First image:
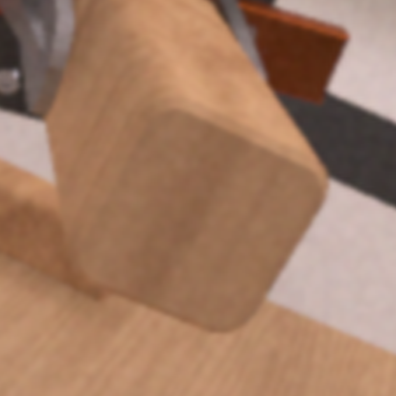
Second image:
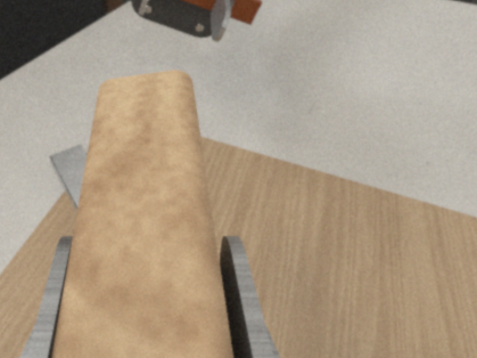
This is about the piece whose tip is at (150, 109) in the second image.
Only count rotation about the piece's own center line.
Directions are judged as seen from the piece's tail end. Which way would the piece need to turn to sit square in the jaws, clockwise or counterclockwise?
Clockwise

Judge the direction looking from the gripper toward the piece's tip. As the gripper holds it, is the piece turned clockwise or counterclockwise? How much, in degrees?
Counterclockwise, 9.6°

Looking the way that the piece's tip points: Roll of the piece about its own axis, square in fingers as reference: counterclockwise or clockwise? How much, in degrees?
Counterclockwise, 9.6°

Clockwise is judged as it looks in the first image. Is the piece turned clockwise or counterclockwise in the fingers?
Clockwise
